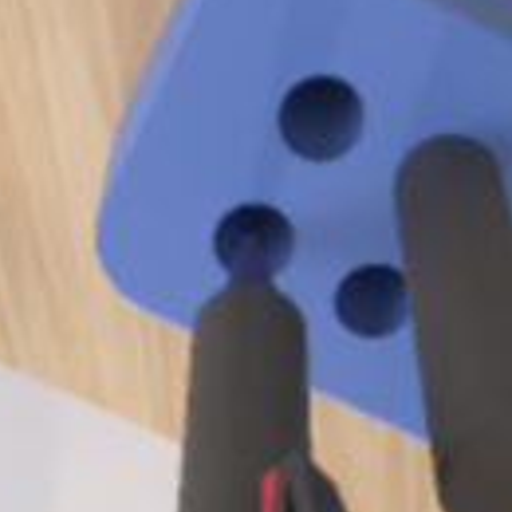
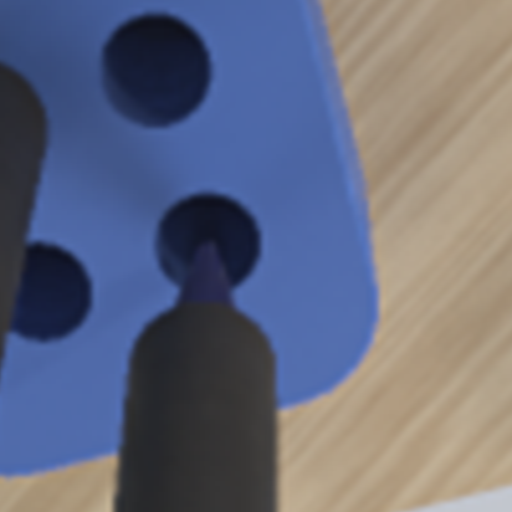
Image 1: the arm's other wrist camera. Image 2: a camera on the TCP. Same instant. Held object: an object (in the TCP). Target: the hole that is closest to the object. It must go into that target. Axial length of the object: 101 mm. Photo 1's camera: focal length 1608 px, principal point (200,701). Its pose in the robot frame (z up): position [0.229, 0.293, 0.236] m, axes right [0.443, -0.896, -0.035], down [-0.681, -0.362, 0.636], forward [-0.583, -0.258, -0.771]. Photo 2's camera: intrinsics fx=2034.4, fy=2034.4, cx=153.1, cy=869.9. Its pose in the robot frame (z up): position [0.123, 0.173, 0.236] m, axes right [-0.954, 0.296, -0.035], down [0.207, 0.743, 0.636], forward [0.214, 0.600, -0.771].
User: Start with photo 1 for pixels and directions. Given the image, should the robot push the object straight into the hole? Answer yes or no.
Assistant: Yes. It's lined up and straight, so slide it straight in.
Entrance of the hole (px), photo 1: (254,242)
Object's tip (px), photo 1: (251,240)
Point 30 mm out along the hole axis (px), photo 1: (251,348)
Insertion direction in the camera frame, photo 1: [0.03, -0.64, 0.77]
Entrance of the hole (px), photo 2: (207,245)
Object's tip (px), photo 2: (207,251)
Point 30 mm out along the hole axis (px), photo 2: (203,375)
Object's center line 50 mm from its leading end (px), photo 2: (197,487)
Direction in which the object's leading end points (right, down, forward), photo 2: [0.04, -0.64, 0.77]
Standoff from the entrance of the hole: 0.2 mm
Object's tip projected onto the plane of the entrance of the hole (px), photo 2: (207,250)
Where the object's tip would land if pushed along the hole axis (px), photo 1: (251,239)
